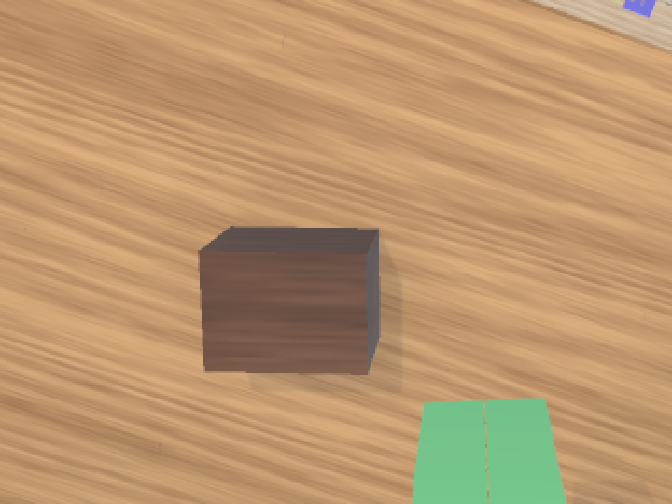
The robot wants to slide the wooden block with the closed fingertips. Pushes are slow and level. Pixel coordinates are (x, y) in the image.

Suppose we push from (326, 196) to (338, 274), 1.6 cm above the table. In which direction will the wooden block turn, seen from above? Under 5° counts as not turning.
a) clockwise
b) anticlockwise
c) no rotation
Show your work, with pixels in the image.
In the image, it goes mostly down.
The center of mass is at (295, 296).
The push's line passes right of the center of mass.
Pushing down, right of the center of mass, turns it clockwise.
Answer: a
